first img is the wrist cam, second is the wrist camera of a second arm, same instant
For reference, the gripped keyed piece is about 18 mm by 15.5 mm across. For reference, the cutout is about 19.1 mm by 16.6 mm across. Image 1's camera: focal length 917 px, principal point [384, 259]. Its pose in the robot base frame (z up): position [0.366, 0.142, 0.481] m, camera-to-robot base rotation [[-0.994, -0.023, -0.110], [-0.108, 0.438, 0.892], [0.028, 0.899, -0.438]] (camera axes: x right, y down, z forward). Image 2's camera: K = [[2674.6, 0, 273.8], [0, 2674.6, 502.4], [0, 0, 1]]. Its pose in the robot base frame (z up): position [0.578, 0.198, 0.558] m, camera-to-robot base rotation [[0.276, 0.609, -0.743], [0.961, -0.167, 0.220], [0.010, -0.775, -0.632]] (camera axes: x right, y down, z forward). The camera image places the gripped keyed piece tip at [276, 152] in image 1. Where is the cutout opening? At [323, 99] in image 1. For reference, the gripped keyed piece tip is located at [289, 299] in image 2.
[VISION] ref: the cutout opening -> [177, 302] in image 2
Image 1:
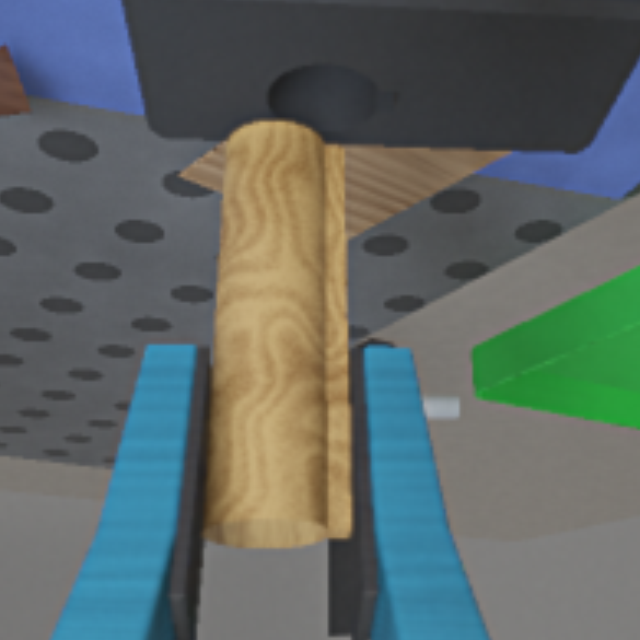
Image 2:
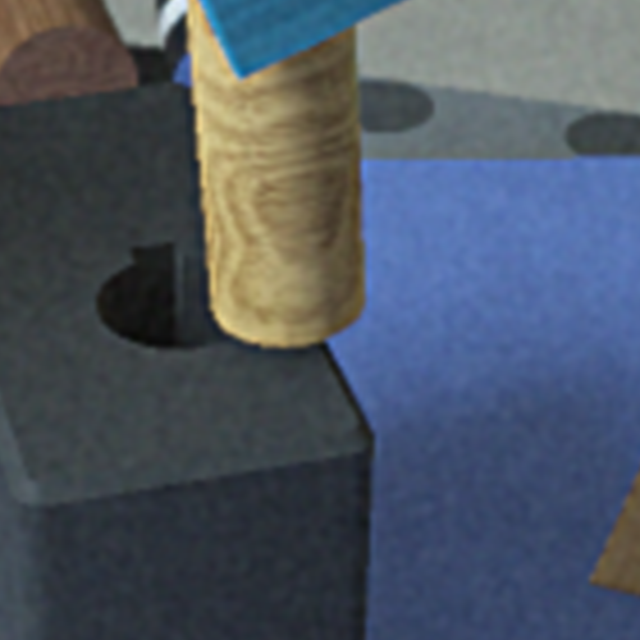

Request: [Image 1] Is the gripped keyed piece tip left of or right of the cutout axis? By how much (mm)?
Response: left, 7 mm
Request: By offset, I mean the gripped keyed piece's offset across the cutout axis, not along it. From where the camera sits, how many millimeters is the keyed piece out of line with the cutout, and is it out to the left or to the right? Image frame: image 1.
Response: 7 mm, to the left
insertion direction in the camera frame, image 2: [-0.01, 0.78, 0.63]
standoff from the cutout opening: 3 mm
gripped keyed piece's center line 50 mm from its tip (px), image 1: [268, 472]
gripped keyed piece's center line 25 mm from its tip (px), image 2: [276, 83]
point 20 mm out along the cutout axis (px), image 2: [174, 132]
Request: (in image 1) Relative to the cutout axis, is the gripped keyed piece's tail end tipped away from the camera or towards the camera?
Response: towards
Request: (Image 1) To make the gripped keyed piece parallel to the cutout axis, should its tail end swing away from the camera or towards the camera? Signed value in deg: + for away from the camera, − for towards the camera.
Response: +4
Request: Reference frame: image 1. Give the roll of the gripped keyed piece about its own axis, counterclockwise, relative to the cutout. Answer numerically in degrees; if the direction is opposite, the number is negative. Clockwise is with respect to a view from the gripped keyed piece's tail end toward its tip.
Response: 0
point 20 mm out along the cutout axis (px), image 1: [323, 220]
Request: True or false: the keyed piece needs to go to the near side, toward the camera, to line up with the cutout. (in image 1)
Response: True
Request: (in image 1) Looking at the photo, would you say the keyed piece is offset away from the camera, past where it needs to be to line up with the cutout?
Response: Yes
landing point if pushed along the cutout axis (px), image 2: [289, 324]
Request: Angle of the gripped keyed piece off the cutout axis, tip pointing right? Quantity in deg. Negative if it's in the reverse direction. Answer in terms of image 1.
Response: 0
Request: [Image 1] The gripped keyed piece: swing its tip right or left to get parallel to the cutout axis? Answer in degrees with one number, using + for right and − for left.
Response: 0
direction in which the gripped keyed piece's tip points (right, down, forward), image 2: [0.05, 0.76, 0.64]
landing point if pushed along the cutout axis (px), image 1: [276, 135]
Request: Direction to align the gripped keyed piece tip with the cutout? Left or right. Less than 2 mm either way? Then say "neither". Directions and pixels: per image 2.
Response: left
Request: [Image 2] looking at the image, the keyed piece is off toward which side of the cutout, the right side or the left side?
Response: the right side
